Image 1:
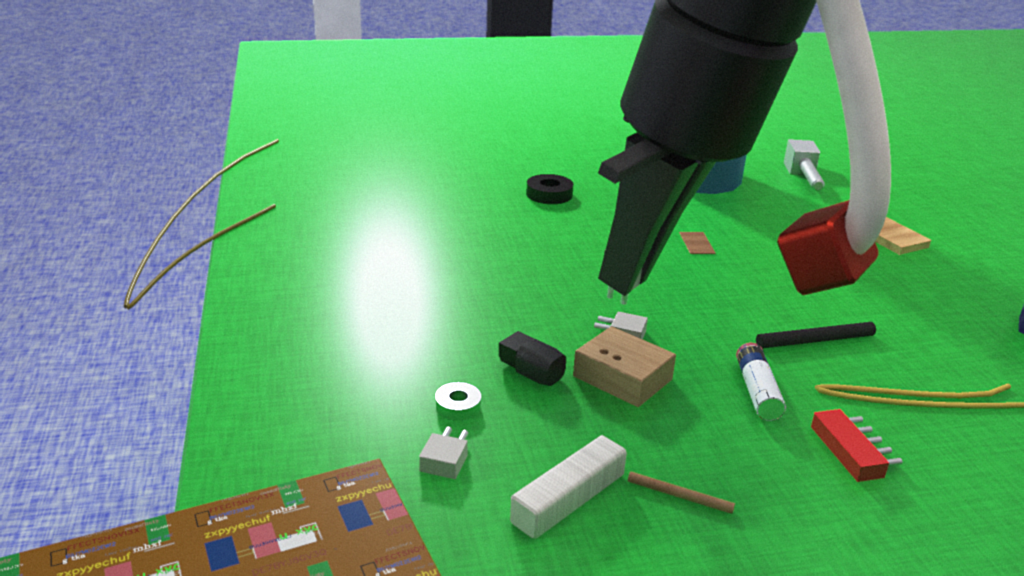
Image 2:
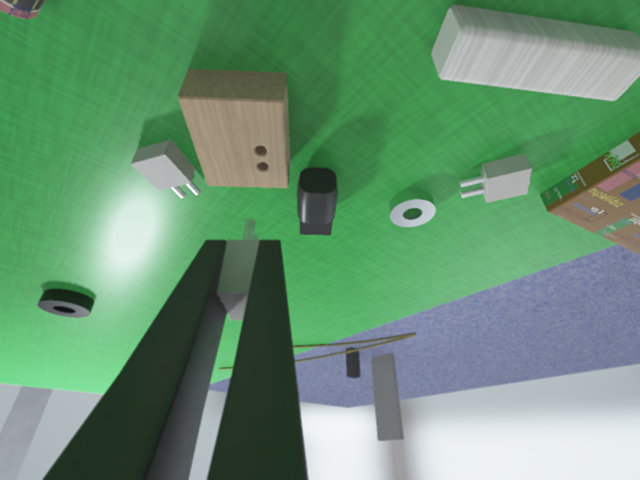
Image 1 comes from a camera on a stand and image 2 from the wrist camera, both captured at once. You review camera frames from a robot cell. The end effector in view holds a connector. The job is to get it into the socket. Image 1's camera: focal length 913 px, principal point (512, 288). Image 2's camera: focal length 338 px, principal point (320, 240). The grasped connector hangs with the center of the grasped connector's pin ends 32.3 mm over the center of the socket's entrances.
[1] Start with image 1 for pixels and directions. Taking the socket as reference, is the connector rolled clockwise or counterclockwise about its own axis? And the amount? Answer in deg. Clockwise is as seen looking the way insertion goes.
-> 3 deg counterclockwise
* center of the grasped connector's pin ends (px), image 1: (616, 299)
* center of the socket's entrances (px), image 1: (610, 354)
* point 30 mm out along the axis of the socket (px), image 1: (616, 304)
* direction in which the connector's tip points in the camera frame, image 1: [-0.08, 0.85, 0.52]
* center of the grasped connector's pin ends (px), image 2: (252, 229)
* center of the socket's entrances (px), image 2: (261, 159)
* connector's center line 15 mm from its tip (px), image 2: (246, 269)
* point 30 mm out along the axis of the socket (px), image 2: (253, 223)
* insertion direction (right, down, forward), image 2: [0.00, -0.83, 0.55]
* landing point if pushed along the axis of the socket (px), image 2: (262, 159)
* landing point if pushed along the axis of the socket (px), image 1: (610, 354)
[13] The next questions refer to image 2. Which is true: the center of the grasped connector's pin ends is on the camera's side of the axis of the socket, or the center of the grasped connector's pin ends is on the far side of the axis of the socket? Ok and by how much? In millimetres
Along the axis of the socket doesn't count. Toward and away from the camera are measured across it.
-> 0.0 mm
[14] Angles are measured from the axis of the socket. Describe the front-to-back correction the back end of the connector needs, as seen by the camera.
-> Leaning away from the camera
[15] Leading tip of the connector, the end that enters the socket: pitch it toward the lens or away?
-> Toward the lens
